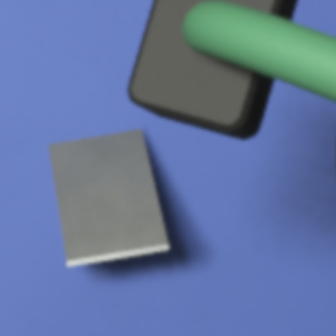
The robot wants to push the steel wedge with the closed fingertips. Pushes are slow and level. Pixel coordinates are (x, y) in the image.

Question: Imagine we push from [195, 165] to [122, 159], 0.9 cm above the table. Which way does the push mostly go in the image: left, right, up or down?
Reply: left

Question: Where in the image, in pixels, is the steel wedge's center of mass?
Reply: [108, 209]

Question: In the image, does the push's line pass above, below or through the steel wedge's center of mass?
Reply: Above it

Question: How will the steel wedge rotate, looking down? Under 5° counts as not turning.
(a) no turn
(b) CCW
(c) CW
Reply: b
